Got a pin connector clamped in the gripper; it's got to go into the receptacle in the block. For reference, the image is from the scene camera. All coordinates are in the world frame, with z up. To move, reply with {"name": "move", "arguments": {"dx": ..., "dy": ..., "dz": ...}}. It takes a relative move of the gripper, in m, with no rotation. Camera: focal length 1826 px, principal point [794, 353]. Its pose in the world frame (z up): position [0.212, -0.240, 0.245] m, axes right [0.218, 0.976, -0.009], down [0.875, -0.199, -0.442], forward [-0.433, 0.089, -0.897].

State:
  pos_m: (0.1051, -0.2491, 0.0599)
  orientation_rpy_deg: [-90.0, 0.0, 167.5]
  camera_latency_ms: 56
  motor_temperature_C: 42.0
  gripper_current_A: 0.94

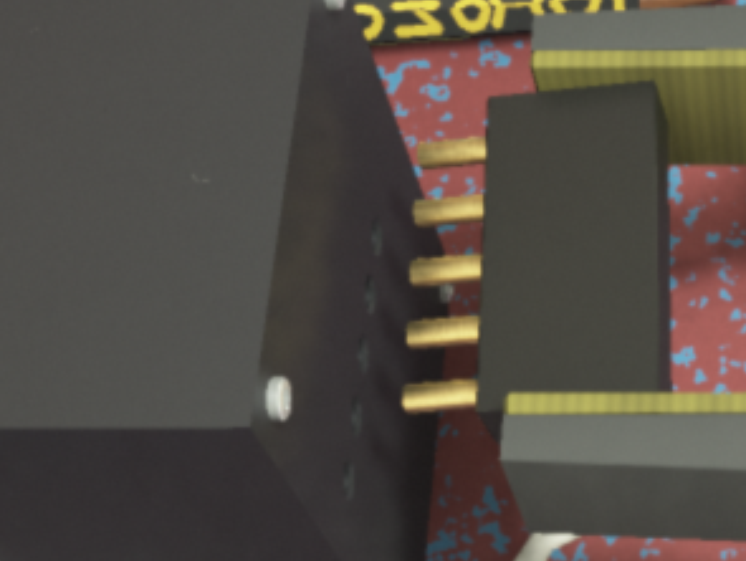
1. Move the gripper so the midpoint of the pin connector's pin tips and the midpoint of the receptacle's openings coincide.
{"name": "move", "arguments": {"dx": 0.0049, "dy": -0.0081, "dz": -0.0076}}

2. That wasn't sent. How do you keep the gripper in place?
{"name": "move", "arguments": {"dx": 0.0000, "dy": 0.0000, "dz": 0.0000}}
